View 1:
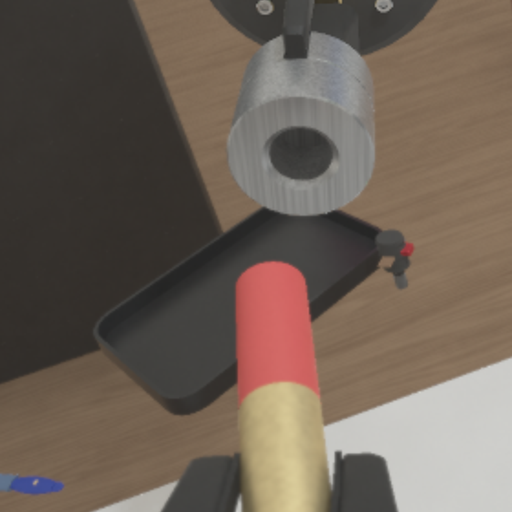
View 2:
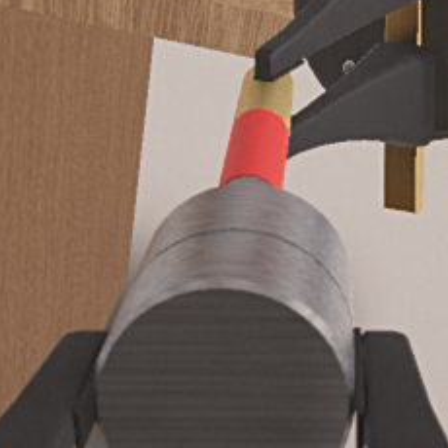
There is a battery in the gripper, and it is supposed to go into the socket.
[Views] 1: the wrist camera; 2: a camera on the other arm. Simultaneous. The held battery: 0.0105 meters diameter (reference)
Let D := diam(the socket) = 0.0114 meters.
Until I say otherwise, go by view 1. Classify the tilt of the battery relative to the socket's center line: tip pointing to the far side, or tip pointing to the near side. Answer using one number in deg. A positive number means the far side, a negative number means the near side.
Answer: 1
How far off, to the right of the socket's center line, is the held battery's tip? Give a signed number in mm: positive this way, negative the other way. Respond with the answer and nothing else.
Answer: -2.2
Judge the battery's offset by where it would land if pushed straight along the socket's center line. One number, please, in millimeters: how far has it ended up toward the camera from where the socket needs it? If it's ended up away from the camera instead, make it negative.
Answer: -3.2 mm
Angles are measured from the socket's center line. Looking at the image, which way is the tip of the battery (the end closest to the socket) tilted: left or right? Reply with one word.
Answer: left
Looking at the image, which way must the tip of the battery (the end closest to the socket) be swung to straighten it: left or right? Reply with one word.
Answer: right
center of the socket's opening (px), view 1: (300, 158)
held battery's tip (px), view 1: (270, 286)
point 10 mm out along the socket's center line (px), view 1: (296, 192)
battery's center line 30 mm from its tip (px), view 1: (283, 456)
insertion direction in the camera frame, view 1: [-0.01, -0.54, 0.84]
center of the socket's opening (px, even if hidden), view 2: (247, 280)
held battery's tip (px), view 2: (248, 203)
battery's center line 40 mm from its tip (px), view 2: (266, 93)
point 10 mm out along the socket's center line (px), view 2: (254, 244)
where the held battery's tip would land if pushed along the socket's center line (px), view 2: (225, 300)
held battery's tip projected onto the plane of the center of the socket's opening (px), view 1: (286, 172)
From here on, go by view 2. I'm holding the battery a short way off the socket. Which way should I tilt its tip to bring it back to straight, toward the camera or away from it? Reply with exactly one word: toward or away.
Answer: toward
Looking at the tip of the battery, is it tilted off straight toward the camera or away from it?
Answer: Away
